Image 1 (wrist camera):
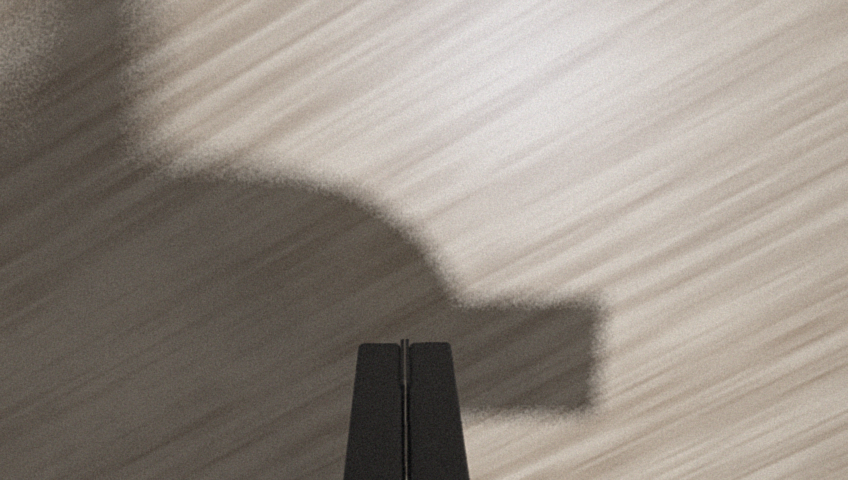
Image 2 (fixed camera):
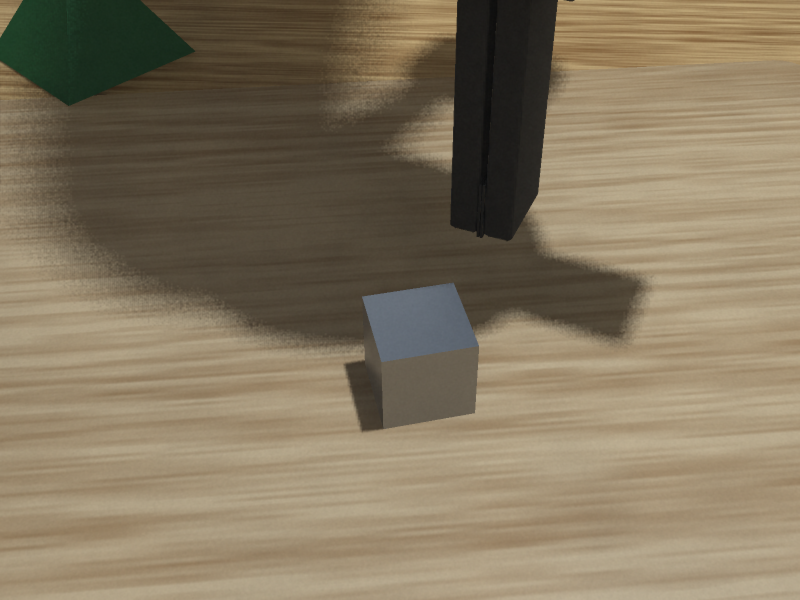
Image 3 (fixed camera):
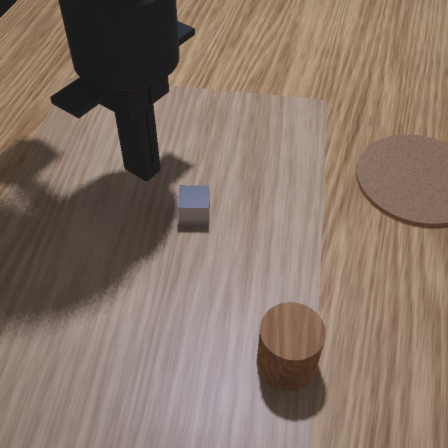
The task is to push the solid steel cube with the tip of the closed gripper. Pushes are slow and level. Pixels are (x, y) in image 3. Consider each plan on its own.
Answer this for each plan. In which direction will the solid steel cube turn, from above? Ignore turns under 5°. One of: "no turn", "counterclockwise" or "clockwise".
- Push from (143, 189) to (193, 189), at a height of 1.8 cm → clockwise
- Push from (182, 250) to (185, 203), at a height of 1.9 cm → clockwise
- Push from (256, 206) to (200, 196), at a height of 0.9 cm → counterclockwise
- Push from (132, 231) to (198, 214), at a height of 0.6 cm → counterclockwise
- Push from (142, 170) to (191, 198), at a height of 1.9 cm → clockwise
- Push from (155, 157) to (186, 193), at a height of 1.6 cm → counterclockwise
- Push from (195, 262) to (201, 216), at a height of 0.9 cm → counterclockwise
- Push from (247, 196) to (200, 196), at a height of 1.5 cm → counterclockwise
